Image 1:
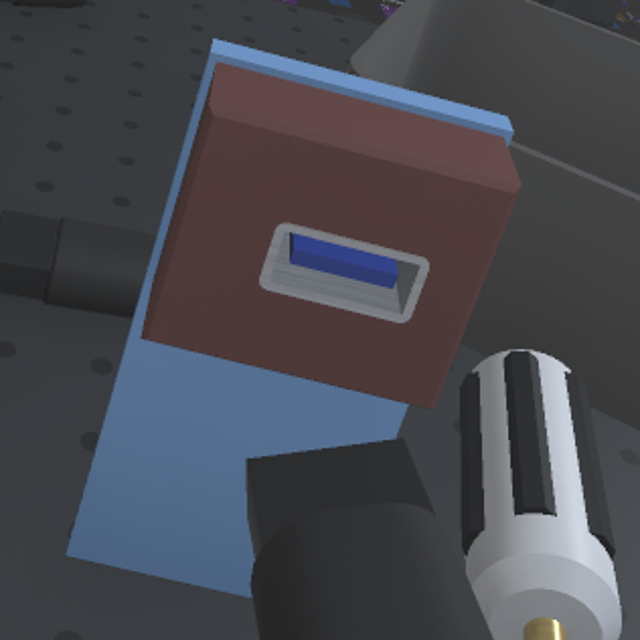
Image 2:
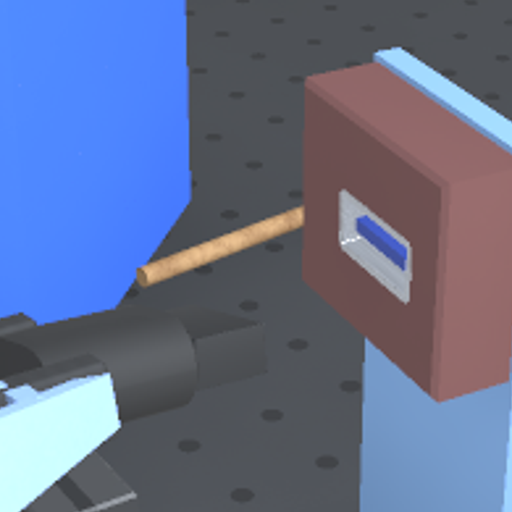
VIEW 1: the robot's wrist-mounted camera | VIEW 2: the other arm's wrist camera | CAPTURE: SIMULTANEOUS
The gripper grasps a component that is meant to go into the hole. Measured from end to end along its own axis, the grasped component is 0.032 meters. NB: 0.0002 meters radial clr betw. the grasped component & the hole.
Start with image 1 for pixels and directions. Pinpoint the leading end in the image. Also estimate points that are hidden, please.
(325, 475)

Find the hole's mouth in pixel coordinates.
(344, 273)

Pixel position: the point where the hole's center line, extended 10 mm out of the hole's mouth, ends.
(347, 329)

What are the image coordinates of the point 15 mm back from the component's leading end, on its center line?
(361, 598)

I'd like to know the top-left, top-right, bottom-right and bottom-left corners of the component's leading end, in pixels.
(245, 457), (403, 436), (402, 493), (246, 515)

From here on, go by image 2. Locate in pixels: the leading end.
(230, 337)

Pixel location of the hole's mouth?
(374, 245)

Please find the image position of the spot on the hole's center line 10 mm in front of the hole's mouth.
(309, 262)

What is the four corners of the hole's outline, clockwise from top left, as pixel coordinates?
(344, 196), (407, 248), (404, 295), (343, 242)

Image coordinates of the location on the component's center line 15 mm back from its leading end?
(135, 360)

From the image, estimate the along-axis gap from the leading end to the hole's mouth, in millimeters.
21.7 mm

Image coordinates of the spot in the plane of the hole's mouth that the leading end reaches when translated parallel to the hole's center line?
(371, 298)

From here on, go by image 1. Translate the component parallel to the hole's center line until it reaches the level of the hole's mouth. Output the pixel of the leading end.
(321, 331)

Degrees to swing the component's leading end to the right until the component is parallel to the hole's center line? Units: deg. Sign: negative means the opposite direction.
11

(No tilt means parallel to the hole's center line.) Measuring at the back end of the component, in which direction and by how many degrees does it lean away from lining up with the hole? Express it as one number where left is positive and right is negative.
-11°

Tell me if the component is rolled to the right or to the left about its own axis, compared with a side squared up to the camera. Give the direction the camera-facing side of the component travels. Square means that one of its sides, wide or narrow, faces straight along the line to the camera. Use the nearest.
right

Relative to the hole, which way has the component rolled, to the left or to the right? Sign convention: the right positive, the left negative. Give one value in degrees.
-16

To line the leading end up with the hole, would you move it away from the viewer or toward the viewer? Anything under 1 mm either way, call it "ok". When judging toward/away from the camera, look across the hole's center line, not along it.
toward

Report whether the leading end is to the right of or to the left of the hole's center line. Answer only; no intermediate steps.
left

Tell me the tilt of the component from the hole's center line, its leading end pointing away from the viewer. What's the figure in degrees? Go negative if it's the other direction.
4

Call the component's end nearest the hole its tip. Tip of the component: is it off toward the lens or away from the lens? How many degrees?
Away from the lens, 4°

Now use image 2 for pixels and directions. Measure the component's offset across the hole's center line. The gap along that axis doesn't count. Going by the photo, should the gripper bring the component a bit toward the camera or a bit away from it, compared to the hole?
A bit toward the camera, 4.9 mm.

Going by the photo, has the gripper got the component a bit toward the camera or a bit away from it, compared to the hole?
A bit away from the camera, 4.9 mm.

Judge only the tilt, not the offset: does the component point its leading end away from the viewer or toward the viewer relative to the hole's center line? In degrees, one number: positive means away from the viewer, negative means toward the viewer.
12

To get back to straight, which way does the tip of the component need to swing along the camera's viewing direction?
Toward the camera
